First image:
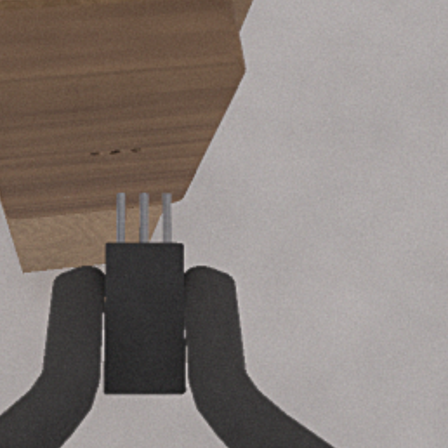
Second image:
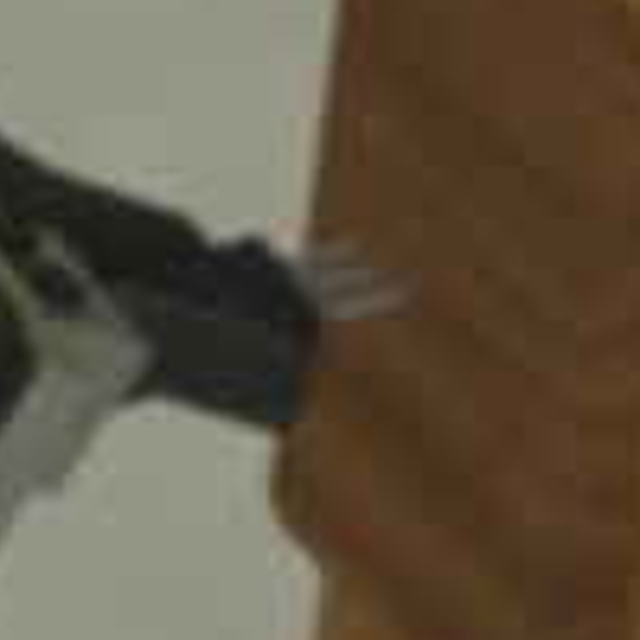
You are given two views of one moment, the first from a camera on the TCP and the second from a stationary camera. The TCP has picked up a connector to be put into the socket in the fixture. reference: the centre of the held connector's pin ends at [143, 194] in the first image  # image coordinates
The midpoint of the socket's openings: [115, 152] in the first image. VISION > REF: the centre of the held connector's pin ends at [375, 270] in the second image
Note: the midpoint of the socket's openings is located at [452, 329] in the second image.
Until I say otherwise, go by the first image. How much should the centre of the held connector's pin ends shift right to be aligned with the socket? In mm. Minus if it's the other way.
-4

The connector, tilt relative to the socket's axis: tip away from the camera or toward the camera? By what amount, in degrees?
0°
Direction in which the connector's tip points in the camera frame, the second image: [0.86, -0.22, 0.46]

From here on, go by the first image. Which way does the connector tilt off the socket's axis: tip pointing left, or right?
Right

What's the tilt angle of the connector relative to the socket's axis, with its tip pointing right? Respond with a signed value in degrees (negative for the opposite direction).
+7
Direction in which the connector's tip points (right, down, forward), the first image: [0.00, -0.95, 0.31]
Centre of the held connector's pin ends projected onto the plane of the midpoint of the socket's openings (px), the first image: [134, 123]
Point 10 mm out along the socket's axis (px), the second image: [358, 365]
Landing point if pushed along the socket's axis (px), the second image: [486, 229]

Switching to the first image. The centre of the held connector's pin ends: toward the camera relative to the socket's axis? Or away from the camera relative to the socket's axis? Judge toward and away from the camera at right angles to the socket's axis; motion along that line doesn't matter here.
Toward

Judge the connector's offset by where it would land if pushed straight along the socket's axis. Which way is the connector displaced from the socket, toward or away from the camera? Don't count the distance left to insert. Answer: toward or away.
toward
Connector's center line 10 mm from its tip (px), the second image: [270, 298]
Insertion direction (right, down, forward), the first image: [-0.13, -0.94, 0.31]
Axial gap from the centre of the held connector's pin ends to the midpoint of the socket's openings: 12 mm
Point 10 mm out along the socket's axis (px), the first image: [122, 208]
